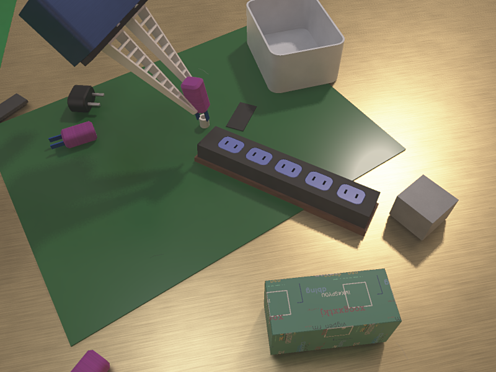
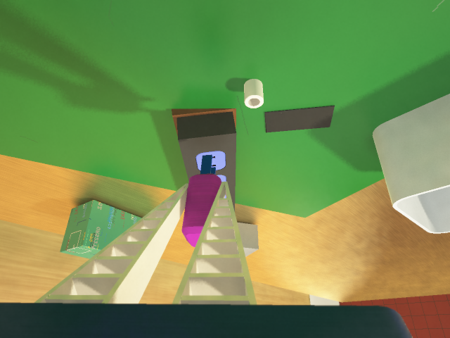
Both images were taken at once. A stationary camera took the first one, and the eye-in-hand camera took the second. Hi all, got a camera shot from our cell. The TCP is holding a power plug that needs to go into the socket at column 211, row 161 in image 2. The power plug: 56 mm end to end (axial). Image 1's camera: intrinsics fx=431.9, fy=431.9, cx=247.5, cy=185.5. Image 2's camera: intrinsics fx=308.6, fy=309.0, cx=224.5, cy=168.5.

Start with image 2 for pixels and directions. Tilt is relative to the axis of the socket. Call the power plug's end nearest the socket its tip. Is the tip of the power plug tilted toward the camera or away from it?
away

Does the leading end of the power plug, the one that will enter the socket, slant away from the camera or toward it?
away

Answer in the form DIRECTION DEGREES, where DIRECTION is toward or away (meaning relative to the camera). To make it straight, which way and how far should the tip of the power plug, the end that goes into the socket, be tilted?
toward 8

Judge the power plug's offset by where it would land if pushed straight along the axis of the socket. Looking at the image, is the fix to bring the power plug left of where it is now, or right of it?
The fix is to bring it right.

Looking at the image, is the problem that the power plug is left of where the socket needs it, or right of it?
It's left of it.

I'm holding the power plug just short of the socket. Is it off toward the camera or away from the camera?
It's off toward the camera.

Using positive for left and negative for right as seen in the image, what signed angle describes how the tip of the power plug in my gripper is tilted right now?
-10°

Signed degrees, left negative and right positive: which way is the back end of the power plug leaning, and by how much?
-10°
